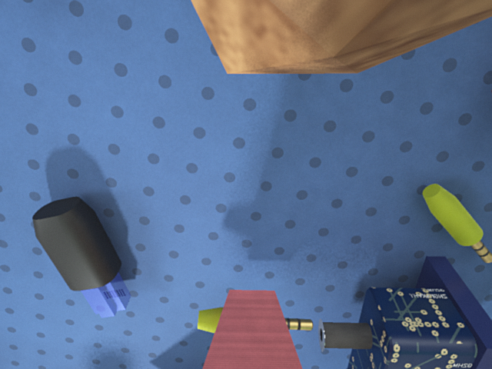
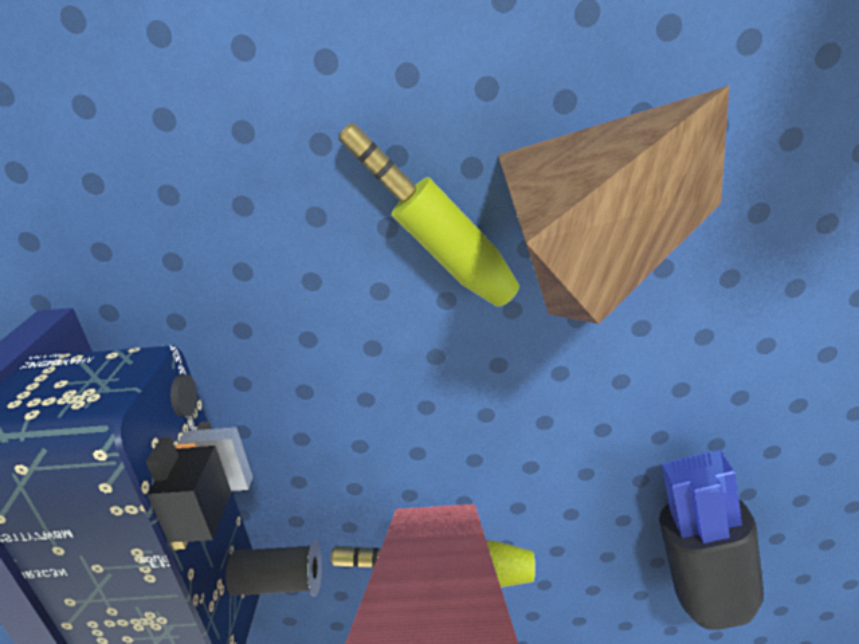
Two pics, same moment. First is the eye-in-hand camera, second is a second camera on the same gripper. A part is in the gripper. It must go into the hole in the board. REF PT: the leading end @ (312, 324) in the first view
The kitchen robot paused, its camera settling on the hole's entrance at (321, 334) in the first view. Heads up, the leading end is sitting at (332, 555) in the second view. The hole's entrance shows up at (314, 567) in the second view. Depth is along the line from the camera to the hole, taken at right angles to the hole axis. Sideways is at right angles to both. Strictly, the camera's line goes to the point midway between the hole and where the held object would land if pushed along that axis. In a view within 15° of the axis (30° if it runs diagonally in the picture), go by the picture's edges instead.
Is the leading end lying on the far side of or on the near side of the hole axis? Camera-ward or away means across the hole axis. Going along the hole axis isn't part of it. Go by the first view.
far side
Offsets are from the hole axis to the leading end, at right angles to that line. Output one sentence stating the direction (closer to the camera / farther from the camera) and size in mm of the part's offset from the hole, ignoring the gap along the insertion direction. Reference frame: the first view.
The part is 1.3 mm farther from the camera.
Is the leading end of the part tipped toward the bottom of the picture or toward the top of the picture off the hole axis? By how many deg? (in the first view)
1° down
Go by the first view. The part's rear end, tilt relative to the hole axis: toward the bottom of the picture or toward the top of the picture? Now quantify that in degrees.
1° up
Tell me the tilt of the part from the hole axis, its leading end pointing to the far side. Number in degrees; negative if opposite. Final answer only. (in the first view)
7
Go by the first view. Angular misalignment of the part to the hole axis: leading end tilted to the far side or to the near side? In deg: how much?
7° to the far side
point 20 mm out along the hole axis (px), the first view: (259, 333)
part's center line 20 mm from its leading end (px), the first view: (251, 322)
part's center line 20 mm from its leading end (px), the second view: (438, 561)
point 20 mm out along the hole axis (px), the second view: (423, 560)
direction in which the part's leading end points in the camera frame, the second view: [-1.00, -0.03, 0.05]
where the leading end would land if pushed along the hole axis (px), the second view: (318, 556)
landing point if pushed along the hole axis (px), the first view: (320, 325)
